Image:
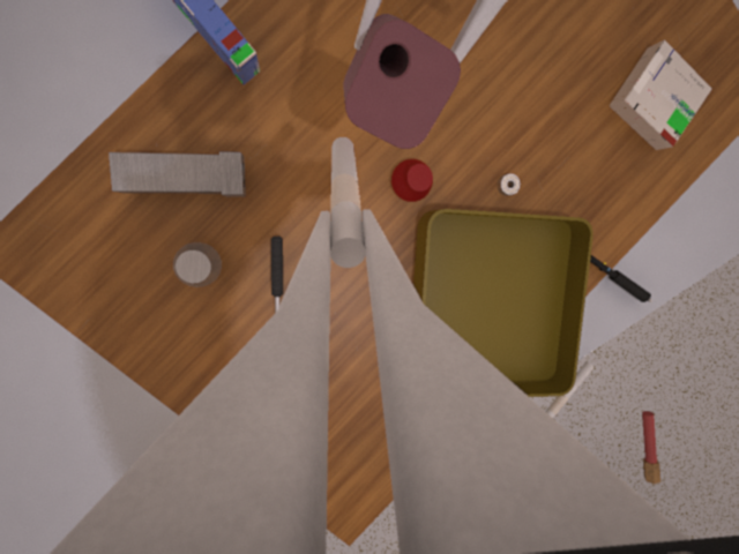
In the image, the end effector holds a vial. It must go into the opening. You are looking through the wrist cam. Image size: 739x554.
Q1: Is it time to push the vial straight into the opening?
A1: No. Shift the vial 18.6 mm to the right and 28.2 mm toward the top of the picture. Then slide it straight in.
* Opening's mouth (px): [394, 61]
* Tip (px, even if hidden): [342, 147]
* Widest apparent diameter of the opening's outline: 34 px
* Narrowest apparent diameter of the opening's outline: 30 px
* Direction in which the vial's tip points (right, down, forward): [-0.07, -0.58, 0.81]
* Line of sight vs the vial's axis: 18 degrees
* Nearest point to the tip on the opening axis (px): [394, 62]
